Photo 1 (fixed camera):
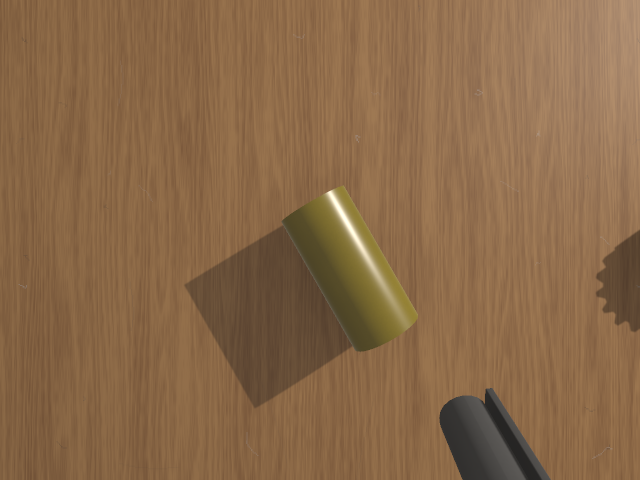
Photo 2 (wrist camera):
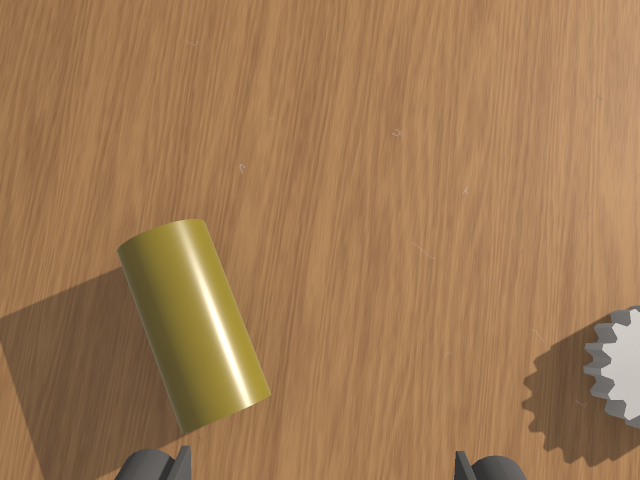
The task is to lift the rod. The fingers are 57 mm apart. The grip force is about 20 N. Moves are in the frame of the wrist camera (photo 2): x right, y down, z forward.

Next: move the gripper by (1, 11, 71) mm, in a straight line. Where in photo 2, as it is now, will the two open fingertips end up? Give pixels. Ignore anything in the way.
(239, 423) and (407, 426)

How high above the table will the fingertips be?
60 mm

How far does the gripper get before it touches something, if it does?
All the way

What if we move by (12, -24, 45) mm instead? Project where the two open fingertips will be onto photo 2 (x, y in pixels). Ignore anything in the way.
(267, 332) and (460, 335)
